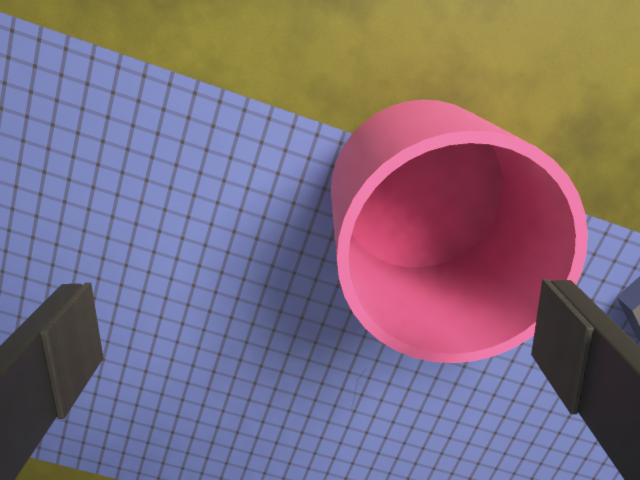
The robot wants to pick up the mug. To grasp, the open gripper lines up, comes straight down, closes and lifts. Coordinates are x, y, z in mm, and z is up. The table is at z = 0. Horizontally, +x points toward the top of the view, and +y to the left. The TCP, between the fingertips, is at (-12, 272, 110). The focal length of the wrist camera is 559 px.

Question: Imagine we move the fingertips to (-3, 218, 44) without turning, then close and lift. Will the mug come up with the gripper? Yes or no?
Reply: Yes
